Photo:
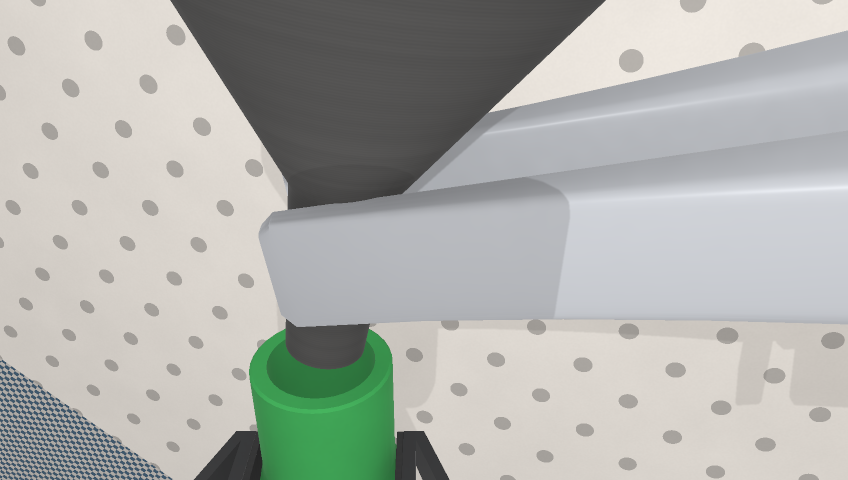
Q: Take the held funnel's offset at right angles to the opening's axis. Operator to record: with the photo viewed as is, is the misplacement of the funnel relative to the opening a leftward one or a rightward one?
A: Rightward

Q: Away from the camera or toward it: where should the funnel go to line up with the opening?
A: Away from it

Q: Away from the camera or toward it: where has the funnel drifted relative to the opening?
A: Toward it

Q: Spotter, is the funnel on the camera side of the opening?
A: Yes

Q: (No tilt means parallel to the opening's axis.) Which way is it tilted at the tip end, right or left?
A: left
